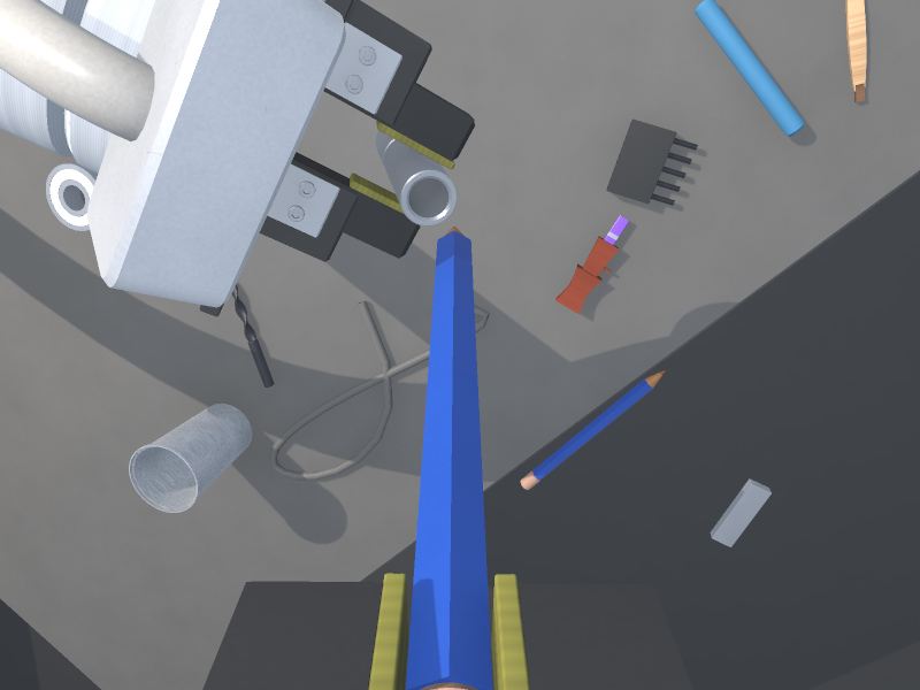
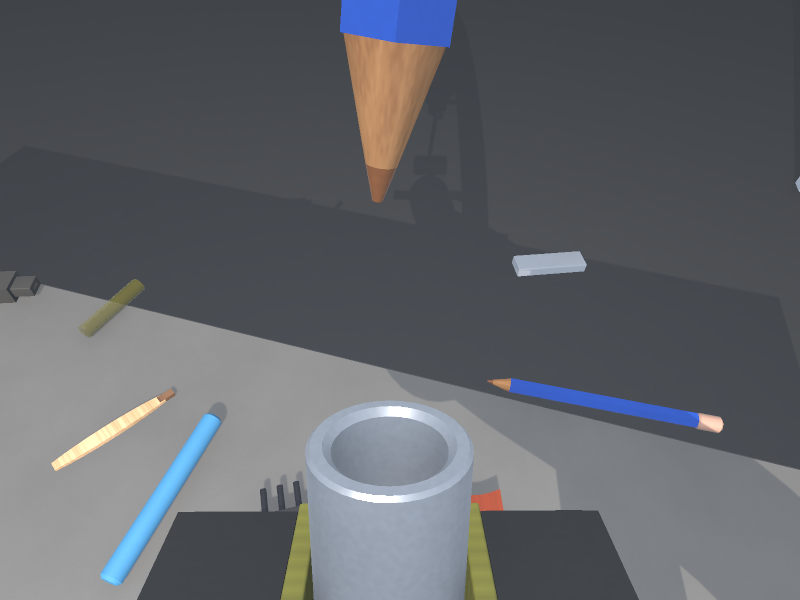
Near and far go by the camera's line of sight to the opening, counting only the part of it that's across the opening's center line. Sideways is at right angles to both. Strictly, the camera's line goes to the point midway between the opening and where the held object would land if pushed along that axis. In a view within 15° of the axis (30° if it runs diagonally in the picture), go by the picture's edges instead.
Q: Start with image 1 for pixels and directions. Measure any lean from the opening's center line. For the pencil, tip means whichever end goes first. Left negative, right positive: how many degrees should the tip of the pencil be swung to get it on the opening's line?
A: -11.3°
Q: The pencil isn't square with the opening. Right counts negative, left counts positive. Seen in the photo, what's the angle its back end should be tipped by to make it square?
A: -11.3°
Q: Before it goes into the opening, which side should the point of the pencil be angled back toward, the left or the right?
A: It should be angled back toward the left.
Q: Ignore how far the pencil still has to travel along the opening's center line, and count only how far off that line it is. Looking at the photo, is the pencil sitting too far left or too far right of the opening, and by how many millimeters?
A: Too far right, 1.9 mm
